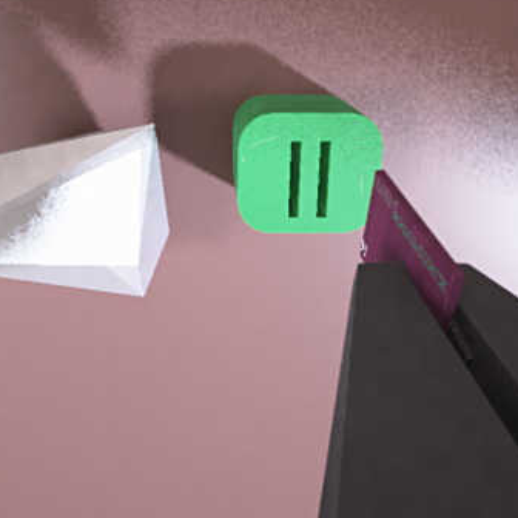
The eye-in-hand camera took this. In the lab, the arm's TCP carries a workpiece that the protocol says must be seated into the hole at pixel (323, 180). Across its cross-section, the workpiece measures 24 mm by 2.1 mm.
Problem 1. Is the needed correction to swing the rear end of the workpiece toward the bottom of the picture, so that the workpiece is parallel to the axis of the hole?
no
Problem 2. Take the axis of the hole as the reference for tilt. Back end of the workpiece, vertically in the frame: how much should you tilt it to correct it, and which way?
11°, up
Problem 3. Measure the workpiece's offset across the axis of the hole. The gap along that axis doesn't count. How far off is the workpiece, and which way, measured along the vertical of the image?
5.6 mm toward the top
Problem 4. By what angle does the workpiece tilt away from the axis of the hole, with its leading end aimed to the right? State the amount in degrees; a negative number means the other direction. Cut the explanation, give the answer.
-4
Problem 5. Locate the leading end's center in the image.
(371,213)
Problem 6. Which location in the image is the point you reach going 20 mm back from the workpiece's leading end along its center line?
(410,277)
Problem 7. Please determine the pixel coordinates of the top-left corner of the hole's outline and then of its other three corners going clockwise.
(320,141), (330,141), (326,217), (316,217)
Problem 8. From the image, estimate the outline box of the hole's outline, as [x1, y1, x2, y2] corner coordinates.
[316, 141, 330, 217]
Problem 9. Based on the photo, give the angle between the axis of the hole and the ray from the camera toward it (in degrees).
26 degrees
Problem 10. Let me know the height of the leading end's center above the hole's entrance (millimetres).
34.4 mm
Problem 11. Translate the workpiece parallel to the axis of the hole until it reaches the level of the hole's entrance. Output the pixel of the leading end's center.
(331,163)
